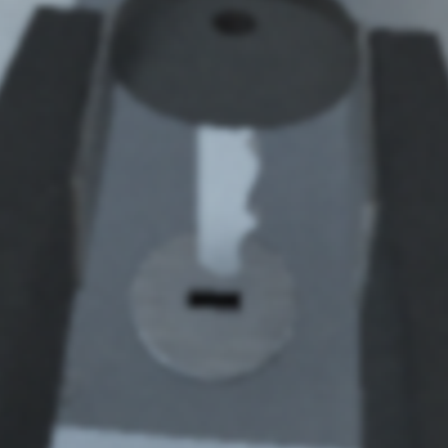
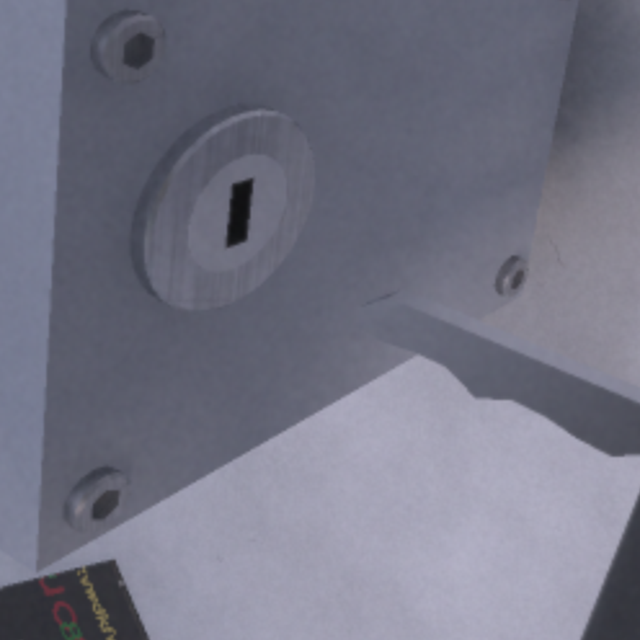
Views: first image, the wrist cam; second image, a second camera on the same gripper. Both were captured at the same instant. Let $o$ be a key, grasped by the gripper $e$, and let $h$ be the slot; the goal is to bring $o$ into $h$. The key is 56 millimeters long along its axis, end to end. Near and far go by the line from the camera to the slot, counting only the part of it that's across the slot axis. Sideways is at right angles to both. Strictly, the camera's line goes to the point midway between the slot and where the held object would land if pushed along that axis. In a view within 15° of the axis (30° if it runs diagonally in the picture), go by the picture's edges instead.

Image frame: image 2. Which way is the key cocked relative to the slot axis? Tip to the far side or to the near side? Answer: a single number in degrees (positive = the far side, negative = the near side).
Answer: -1

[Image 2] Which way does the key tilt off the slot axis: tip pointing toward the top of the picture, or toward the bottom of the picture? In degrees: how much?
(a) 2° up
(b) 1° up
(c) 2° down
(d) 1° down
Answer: c

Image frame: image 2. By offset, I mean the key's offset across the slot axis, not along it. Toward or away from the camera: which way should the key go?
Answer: Away from the camera
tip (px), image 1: [227, 267]
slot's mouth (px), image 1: [214, 300]
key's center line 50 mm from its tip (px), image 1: [235, 16]
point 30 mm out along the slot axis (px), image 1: [219, 196]
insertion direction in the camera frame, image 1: [-0.02, 0.60, 0.80]
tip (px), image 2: [365, 312]
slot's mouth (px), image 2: [239, 213]
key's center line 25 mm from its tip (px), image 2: [604, 415]
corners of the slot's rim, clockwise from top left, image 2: [231, 183], [253, 176], [246, 241], [224, 249]
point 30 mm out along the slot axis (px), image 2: [488, 328]
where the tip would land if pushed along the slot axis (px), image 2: [207, 237]
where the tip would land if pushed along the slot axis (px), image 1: [223, 328]
